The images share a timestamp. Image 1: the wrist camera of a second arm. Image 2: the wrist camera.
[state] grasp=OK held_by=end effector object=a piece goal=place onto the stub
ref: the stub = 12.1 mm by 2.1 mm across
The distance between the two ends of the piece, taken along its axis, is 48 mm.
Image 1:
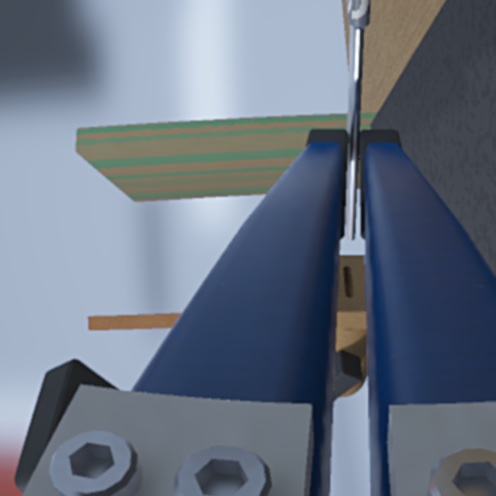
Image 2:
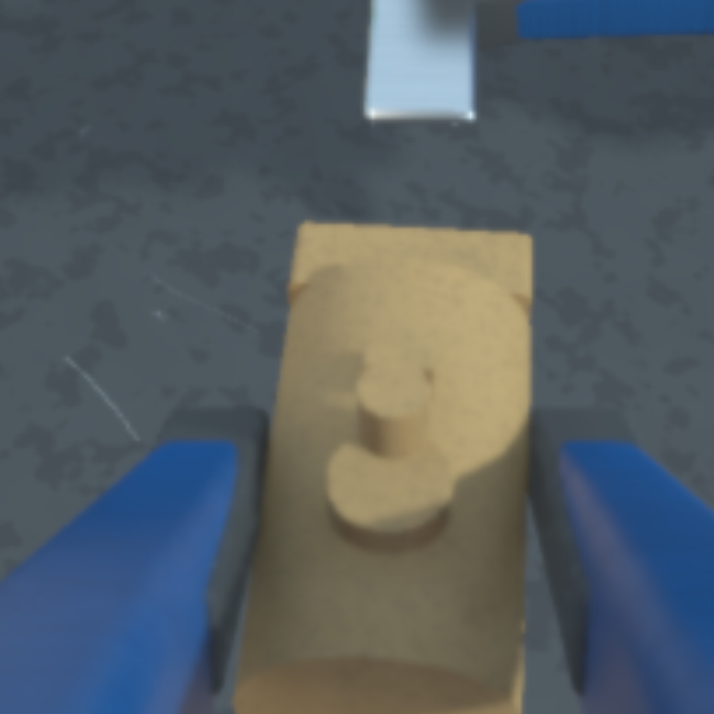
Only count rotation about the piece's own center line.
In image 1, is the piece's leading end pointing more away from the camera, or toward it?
Toward
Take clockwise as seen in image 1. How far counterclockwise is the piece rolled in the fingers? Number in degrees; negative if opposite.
0
